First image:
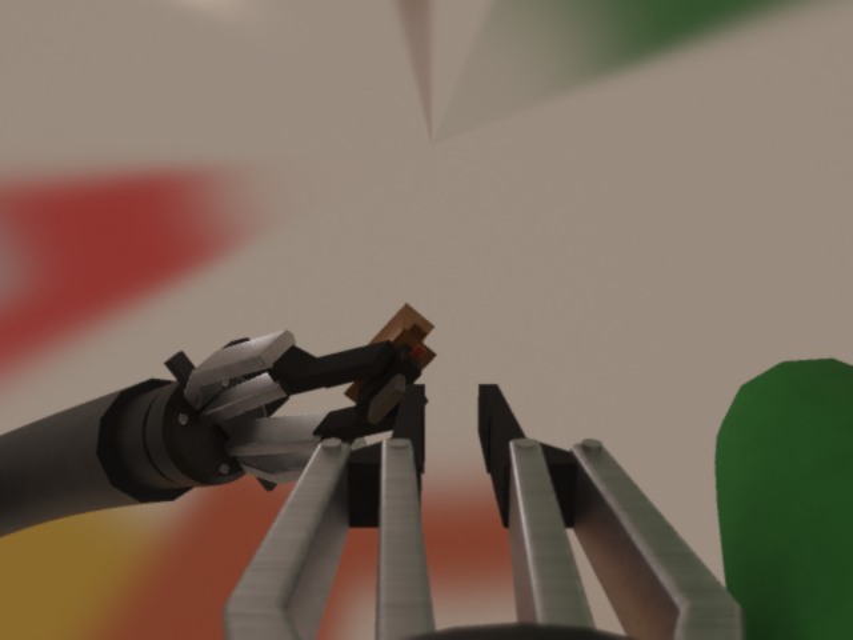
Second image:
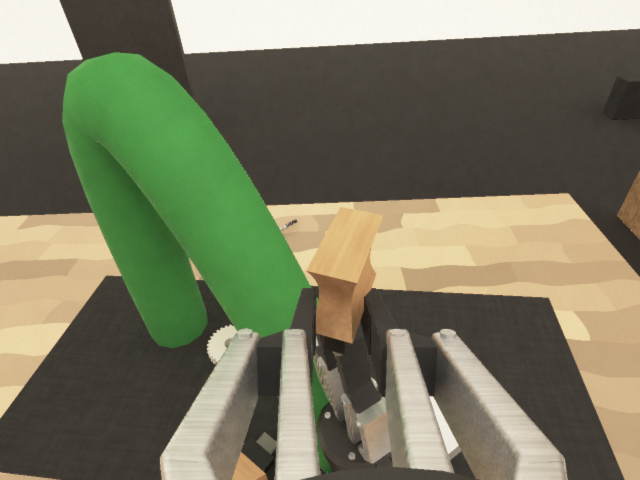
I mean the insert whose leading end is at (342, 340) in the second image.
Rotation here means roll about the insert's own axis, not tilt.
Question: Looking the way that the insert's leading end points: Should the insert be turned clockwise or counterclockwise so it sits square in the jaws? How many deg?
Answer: Counterclockwise, 19°
